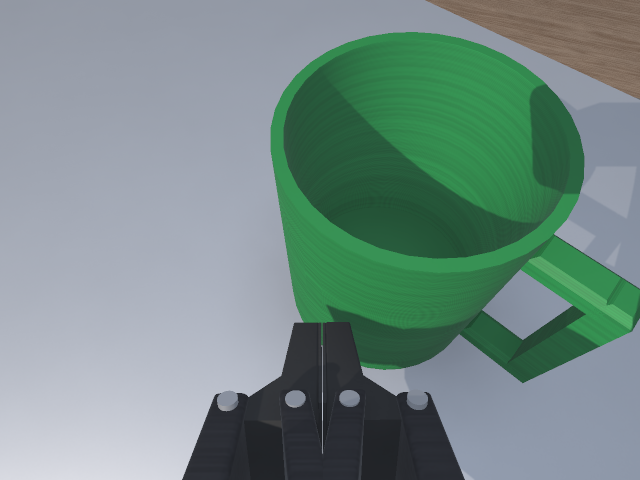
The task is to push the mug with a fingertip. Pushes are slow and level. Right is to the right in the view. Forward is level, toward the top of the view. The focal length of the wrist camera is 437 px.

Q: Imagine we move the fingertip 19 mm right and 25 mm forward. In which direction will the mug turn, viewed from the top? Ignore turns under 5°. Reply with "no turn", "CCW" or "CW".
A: no turn

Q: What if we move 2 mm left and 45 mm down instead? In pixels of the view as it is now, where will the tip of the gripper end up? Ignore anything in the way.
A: (317, 379)
